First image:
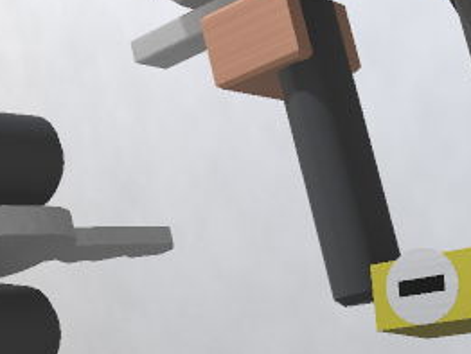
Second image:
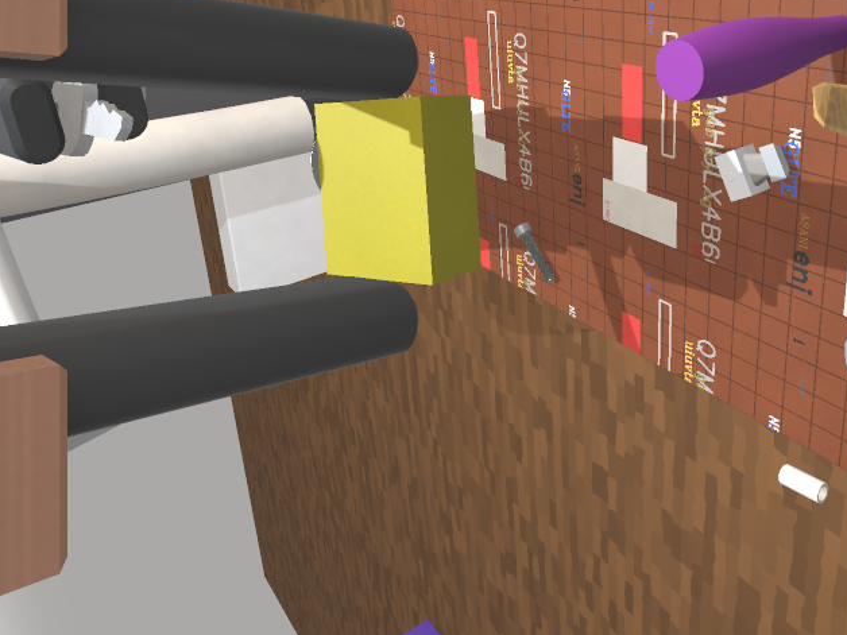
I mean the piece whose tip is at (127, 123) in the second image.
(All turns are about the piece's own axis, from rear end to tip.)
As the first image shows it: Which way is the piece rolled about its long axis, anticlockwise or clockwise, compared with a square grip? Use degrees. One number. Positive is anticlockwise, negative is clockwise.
20
